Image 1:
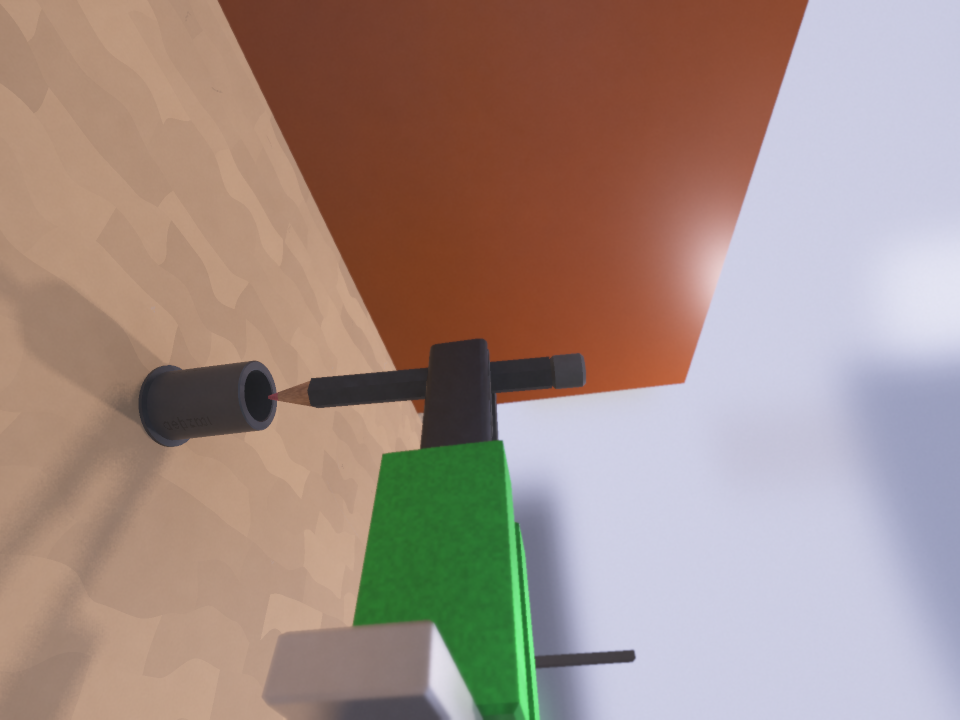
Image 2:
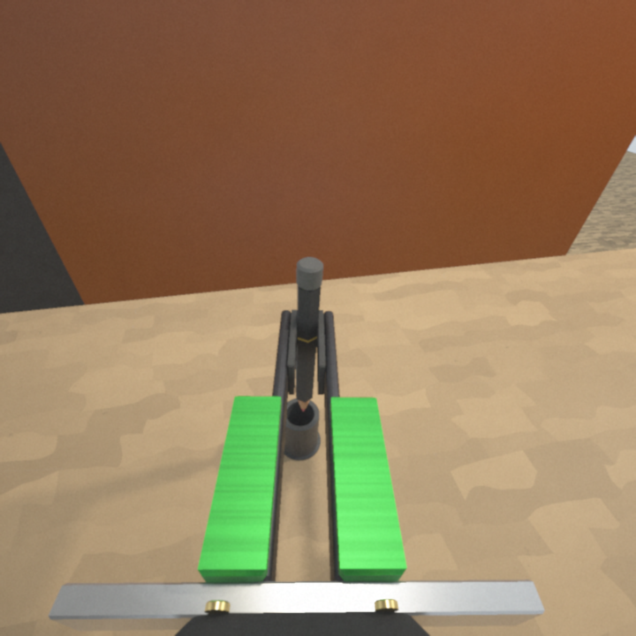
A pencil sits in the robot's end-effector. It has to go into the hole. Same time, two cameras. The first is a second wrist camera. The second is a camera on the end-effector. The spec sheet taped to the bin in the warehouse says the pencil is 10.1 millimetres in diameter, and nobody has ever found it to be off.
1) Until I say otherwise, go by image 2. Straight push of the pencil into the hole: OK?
Yes. It's lined up and straight, so push it straight in.

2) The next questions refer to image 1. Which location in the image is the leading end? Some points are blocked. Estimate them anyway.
(268, 397)

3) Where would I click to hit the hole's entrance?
(259, 395)

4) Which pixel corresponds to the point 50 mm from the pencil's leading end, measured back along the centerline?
(423, 383)

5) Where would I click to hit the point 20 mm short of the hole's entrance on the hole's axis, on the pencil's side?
(320, 387)

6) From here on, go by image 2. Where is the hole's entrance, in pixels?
(300, 413)

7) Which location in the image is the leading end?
(303, 410)

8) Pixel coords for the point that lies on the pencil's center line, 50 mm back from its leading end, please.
(306, 350)

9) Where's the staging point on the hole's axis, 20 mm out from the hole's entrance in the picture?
(300, 391)

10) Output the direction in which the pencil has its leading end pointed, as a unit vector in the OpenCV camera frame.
[-0.05, 0.74, 0.67]

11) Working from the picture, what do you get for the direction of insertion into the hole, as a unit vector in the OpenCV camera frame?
[-0.04, 0.76, 0.65]

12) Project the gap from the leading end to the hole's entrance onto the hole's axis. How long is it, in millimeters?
2.1 mm

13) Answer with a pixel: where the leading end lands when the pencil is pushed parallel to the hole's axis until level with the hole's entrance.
(303, 412)

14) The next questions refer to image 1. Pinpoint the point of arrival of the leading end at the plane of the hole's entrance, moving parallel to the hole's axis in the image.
(262, 398)

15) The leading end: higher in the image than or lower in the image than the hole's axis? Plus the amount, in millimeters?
Lower, 1.0 mm

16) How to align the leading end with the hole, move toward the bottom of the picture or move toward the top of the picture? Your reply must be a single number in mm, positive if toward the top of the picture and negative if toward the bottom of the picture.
+1.0
